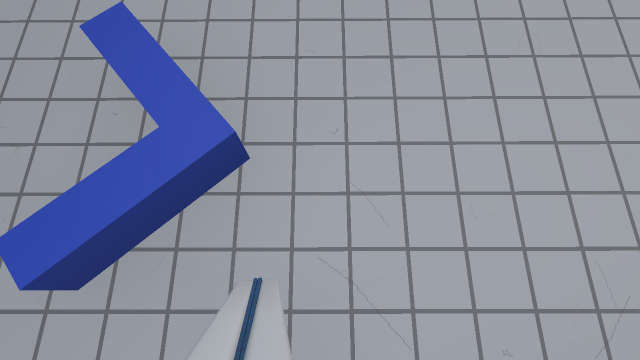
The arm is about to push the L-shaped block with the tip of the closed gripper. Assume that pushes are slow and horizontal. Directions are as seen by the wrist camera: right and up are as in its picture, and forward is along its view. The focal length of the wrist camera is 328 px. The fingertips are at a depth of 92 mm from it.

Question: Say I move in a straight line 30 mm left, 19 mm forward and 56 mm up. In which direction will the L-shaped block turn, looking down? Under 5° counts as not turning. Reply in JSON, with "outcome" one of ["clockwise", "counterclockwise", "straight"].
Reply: {"outcome": "counterclockwise"}

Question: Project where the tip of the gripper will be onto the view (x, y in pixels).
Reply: (181, 105)

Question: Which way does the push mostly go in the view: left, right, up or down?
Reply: up

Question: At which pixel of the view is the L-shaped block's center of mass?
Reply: (146, 141)

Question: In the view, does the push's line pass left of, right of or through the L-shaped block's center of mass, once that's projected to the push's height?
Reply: Right of it
